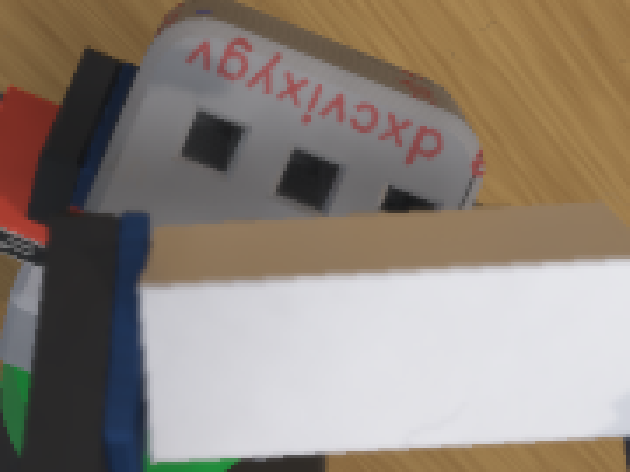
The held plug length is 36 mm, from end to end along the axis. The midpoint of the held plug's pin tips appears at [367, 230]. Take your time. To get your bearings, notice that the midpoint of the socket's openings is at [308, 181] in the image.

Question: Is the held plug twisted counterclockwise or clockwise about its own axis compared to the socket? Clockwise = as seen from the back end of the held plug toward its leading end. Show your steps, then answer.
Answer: Across its leading end, its midline runs from [224, 238] to [511, 221]
Matched to the socket, that would run from [234, 176] to [500, 282]
So it's rolled about 25° counterclockwise
Final answer: Counterclockwise
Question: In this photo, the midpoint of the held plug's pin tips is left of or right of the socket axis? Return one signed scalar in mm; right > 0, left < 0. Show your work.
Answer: Leading end at [367, 230], socket at [308, 181]
Gap along the axis ≈ 29.6 mm
Pushed straight in, it lands at [351, 155]
Its miss has a component of 43.0 px right
Scale that way ≈ 8.64 px/mm
Offset = 43.0 / 8.64 = 5.0 mm
Final answer: 5.0
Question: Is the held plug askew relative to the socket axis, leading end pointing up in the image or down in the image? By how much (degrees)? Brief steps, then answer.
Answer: Leading end at [367, 230]
30 mm back along its center line: [394, 332]
If it were straight, that would be at [393, 345]
The difference has a component of 13.3 px up in the image
At about 12.76 px/mm, that's 13.3 / 12.76 = 1.0 mm
Its back end leans asin(1.0 / 30) = 2° that way, so its leading end points down in the image
Final answer: Down, 2°
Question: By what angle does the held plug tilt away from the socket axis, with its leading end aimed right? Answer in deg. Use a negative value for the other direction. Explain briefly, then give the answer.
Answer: Leading end at [367, 230]
30 mm back along its center line: [394, 332]
If it were straight, that would be at [393, 345]
The difference has a component of 1.4 px right
At about 13.2 px/mm, that's 1.4 / 13.2 = 0.1 mm
Its back end leans asin(0.1 / 30) = 0° that way
Final answer: 0
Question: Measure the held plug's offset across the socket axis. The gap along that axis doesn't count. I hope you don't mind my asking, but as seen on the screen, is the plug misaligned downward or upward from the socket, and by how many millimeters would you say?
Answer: Upward, 3.1 mm
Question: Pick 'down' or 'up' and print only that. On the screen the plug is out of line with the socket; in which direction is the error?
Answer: up
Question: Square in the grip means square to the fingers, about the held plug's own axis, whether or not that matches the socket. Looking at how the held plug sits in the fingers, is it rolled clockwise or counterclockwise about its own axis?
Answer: Counterclockwise
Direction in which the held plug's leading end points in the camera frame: [0.00, -0.06, 1.00]
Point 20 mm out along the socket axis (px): [312, 232]
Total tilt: 2°
